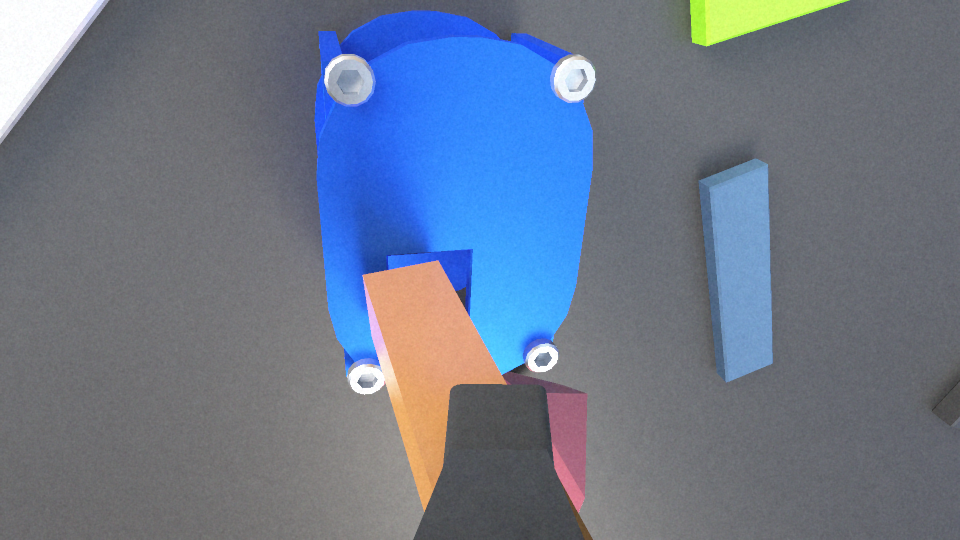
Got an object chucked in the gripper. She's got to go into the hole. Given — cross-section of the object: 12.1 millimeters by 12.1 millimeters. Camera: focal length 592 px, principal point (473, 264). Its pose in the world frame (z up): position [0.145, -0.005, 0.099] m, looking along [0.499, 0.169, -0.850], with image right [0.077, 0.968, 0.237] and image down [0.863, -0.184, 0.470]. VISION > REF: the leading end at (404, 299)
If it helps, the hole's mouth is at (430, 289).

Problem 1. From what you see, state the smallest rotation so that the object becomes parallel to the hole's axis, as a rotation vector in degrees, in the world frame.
[5, -2, 0]

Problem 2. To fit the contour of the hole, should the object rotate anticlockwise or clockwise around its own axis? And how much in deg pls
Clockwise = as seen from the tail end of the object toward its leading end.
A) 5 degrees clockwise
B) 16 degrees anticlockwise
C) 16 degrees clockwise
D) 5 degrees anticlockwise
A

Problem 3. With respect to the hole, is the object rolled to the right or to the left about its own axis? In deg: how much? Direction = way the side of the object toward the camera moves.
Left, 5 degrees

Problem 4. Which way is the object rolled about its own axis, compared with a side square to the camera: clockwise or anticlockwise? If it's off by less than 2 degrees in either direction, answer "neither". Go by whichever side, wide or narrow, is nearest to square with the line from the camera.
Clockwise

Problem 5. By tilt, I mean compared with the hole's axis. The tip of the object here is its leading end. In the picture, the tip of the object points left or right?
left

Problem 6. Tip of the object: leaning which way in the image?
Left

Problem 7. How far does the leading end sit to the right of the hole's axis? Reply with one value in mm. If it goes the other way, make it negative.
-4.5

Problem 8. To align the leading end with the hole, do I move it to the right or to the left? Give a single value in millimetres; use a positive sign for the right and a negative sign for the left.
+4.5

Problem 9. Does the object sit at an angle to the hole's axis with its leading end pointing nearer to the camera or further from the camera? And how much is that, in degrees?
Nearer, 3 degrees

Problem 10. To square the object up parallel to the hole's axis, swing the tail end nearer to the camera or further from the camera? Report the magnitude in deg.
Nearer, 3 degrees

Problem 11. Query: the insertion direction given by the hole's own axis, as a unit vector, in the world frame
[0.00, 0.00, -1.00]

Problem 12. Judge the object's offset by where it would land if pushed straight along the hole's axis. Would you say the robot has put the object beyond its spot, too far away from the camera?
No

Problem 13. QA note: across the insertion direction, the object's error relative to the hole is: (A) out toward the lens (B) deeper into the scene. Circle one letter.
A

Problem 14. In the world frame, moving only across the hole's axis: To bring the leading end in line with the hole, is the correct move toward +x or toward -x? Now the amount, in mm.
+x, 0.8 mm
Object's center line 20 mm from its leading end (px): (437, 379)
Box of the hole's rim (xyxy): [388, 250, 471, 327]
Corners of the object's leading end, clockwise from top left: (362, 274), (438, 260), (442, 321), (371, 336)
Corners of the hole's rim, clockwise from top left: (388, 256), (471, 250), (468, 319), (390, 327)
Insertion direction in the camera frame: [-0.24, -0.47, 0.85]
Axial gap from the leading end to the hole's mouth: 2.6 mm
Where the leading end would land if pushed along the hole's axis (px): (402, 291)
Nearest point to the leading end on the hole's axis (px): (432, 297)
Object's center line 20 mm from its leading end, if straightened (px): (425, 377)
